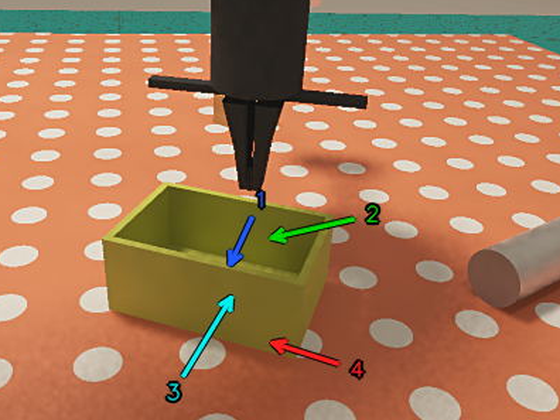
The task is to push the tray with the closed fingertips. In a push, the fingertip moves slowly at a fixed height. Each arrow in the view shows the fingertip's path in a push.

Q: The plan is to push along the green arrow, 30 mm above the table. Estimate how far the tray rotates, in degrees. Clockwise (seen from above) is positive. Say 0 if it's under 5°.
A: 15
